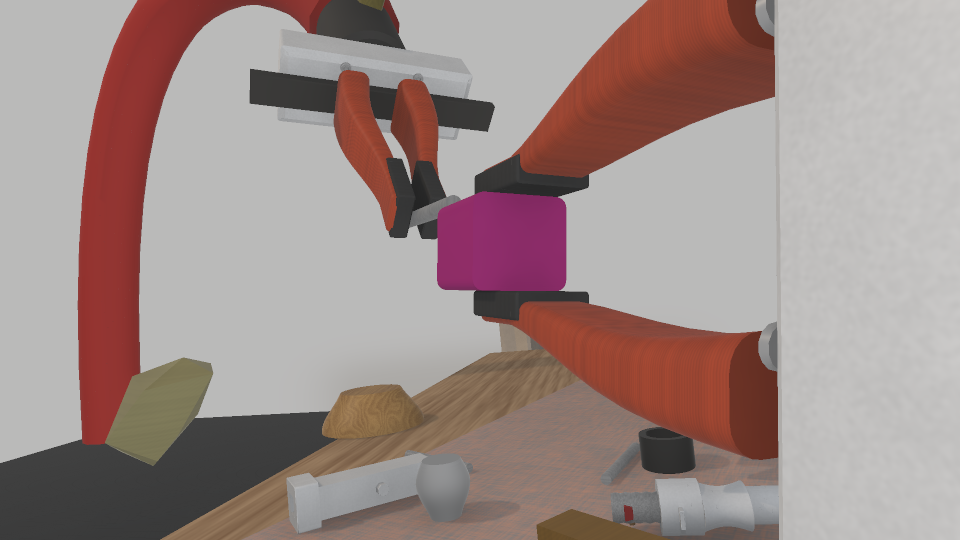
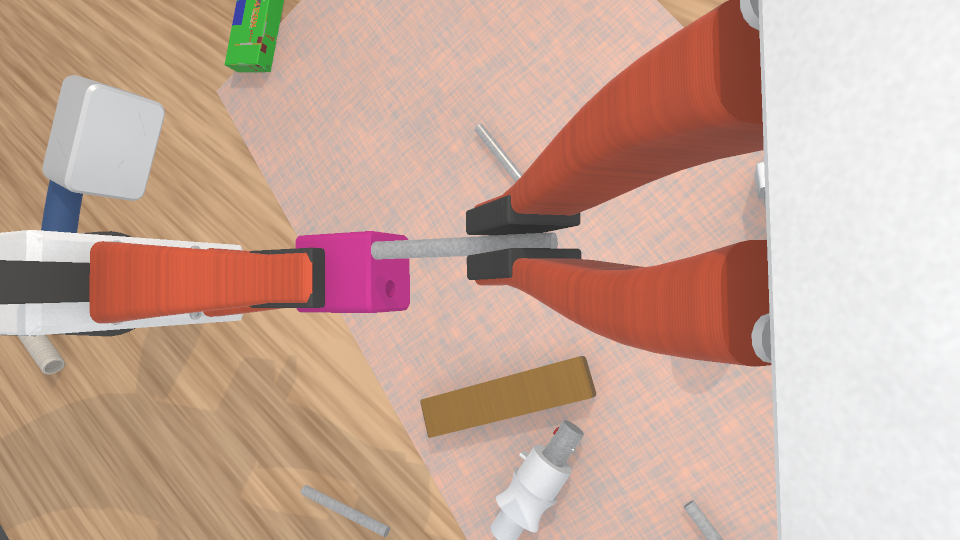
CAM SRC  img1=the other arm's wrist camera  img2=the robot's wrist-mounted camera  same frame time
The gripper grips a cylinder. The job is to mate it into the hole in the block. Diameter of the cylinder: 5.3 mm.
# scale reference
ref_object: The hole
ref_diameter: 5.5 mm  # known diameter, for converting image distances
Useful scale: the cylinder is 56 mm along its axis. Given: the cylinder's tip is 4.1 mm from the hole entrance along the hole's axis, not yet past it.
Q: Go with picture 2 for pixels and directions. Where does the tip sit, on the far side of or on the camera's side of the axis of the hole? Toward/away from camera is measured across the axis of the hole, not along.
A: Camera's side
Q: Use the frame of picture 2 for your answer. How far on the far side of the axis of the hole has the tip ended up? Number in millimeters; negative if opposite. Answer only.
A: -13
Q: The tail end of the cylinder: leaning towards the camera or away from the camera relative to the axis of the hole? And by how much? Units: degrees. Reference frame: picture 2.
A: 1° towards
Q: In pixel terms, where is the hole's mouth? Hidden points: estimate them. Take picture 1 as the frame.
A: (494, 248)
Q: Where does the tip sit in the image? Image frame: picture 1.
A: (453, 203)
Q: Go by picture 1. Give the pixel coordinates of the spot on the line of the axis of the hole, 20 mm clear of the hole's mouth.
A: (470, 251)
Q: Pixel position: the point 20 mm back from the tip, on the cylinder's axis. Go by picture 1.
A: (434, 211)
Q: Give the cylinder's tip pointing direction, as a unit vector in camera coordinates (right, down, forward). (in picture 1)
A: [0.36, -0.01, -0.93]
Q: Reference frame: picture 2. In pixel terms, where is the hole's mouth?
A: (390, 288)
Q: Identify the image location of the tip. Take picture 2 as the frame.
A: (376, 250)
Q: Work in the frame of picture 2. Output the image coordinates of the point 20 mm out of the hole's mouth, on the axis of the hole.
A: (445, 288)
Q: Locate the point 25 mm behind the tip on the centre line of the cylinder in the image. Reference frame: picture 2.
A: (449, 247)
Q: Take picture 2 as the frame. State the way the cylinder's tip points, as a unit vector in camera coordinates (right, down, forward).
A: [-0.89, 0.02, 0.45]
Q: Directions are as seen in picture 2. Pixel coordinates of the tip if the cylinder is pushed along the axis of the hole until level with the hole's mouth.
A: (365, 251)
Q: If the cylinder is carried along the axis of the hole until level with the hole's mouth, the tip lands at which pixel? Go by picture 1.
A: (458, 201)
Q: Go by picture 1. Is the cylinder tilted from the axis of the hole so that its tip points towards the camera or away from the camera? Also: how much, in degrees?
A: 0°
